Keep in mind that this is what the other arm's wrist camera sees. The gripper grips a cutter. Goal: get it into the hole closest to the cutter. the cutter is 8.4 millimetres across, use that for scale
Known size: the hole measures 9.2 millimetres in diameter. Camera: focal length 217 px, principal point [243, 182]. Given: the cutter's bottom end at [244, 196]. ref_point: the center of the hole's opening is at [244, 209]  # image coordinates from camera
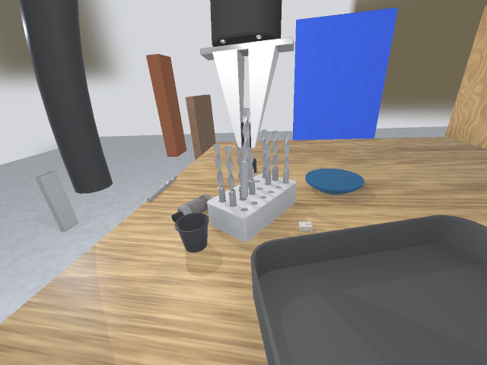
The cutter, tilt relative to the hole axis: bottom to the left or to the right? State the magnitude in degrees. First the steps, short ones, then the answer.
Bottom at [244, 196]
50 mm back along its center line: [245, 156]
If it were straight, that would be at [241, 156]
The difference has a component of 4.0 px to the right
At about 0.9 px/mm, that's 4.0 / 0.9 = 4.4 mm
Its upper end leans asin(4.4 / 50) = 5° that way, so its bottom points to the left
So: 5 degrees left
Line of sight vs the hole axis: 59 degrees
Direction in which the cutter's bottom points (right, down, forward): [-0.02, 0.93, 0.37]
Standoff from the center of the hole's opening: 15.6 mm
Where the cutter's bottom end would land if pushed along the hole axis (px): [245, 208]
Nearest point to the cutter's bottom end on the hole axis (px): [243, 197]
